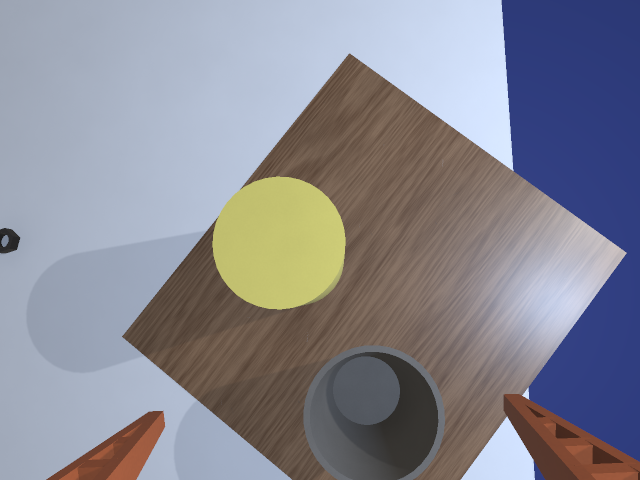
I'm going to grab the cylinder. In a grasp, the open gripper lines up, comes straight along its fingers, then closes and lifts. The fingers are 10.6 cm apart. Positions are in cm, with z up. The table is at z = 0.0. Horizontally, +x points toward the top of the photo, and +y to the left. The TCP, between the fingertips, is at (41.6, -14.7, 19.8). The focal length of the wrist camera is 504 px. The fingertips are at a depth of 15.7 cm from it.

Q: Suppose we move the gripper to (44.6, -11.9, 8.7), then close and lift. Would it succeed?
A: No.

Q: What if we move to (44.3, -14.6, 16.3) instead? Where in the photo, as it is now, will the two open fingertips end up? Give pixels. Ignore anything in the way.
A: (195, 326) and (468, 312)

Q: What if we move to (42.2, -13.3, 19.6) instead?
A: (122, 398) and (454, 381)

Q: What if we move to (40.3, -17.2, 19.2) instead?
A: (246, 456) and (579, 441)

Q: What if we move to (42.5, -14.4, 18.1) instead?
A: (173, 379) and (477, 364)

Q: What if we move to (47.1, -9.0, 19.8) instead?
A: (0, 246) and (318, 227)

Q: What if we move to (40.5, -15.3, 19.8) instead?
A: (179, 454) and (521, 439)

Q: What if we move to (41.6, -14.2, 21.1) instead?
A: (131, 429) and (499, 411)

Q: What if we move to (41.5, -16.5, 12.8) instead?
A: (257, 383) and (493, 371)
